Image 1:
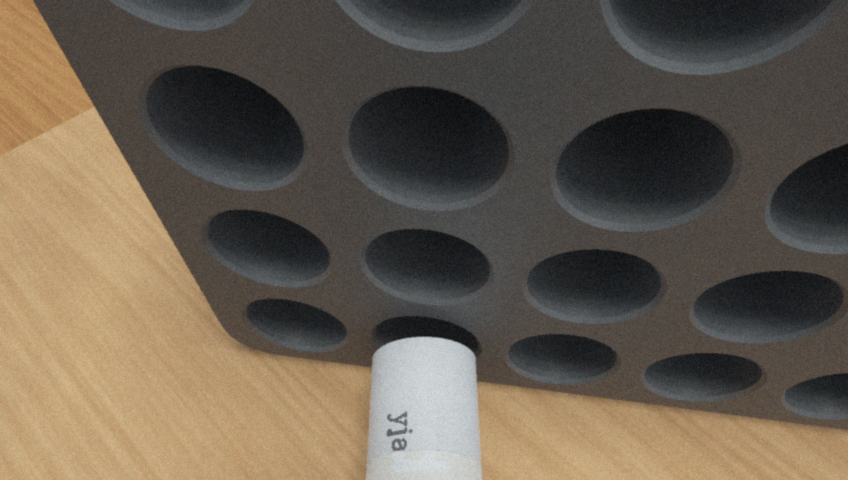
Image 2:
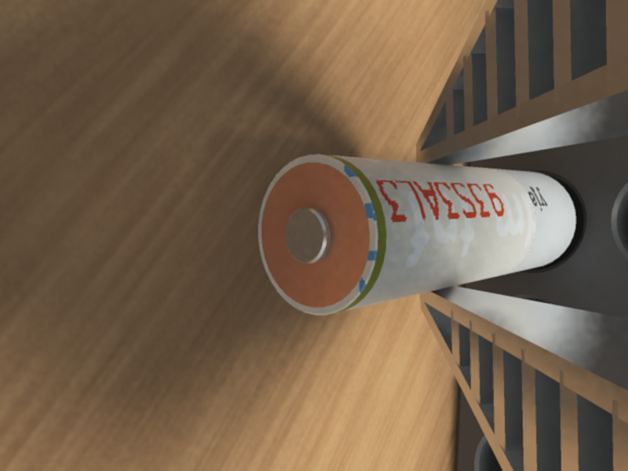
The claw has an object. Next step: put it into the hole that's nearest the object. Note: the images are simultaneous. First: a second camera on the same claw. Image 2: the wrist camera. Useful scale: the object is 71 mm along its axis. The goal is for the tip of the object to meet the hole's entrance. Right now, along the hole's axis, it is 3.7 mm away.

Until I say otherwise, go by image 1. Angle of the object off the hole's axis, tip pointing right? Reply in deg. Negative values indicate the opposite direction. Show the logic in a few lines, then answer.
Tip at (424, 359)
20 mm back along its center line: (424, 459)
If it were straight, that would be at (408, 458)
The difference has a component of 15.0 px right
At about 5.42 px/mm, that's 15.0 / 5.42 = 2.8 mm
Its back end leans asin(2.8 / 20) = 8° that way, so its tip points left
Answer: -8
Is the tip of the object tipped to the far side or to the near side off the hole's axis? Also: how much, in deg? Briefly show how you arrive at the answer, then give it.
If it were straight, the object would be seen about 66° from end-on
It's seen about 65° from end-on
Its back end leans 66 - 65 = 1° to the near side, so its tip points to the far side
Answer: Far side, 1 degree
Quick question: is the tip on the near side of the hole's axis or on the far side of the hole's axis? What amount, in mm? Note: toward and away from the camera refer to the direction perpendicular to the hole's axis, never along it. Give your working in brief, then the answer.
Image 1: tip at (424, 359), hole at (426, 343)
Image 2: tip at (526, 219), hole at (532, 221)
Let g be the gap along the axis, d the offset away from image 1's camera, and s the offset to the right in image 1
s ≈ 0.1 mm
In image 1 it looks 3.2 mm out along the axis: 0.9 g + 0.44 d = 3.2
In image 2 it looks 1.2 mm out along the axis: 0.39 g + 0.9 d - 0.19 s = 1.2
Solving: g = 3.7 mm, d = -0.2 mm
Answer: Near side, 0.2 mm
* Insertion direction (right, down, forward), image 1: [0.14, -0.80, 0.58]
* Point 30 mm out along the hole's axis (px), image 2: (467, 203)
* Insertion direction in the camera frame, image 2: [0.67, 0.09, 0.73]
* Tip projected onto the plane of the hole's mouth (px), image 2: (533, 221)
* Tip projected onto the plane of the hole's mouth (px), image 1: (426, 343)
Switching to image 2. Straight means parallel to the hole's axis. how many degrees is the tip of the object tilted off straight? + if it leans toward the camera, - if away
-3°
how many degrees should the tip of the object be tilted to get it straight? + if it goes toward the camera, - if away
+3°
